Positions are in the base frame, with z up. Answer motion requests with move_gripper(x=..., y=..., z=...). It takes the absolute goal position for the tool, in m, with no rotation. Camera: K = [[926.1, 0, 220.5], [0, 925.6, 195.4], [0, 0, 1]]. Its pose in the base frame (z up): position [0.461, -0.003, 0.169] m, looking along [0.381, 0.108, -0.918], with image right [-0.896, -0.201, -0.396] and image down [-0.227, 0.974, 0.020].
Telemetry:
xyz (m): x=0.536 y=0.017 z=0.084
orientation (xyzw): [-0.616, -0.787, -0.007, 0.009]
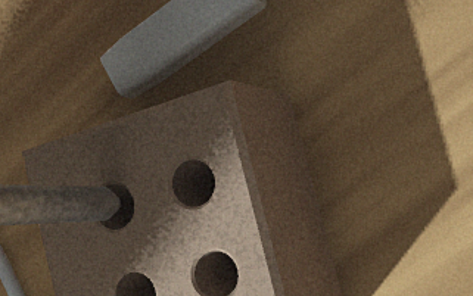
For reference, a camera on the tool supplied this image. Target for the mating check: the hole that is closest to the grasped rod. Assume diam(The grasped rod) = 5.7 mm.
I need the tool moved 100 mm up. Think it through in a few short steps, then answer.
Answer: Now at x=0.536 y=0.017 z=0.084
Move by x=0.000 y=0.000 z=0.100
x: 0.536 + 0.000 = 0.536
y: 0.017 + 0.000 = 0.017
z: 0.084 + 0.100 = 0.184
Answer: move_gripper(x=0.536, y=0.017, z=0.184)
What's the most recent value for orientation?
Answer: [-0.616, -0.787, -0.007, 0.009]
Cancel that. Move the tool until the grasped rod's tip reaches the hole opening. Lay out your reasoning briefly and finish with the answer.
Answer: Now at x=0.536 y=0.017 z=0.084
Move by x=0.001 y=0.001 z=-0.002
x: 0.536 + 0.001 = 0.537
y: 0.017 + 0.001 = 0.018
z: 0.084 - 0.002 = 0.082
Answer: move_gripper(x=0.537, y=0.018, z=0.082)
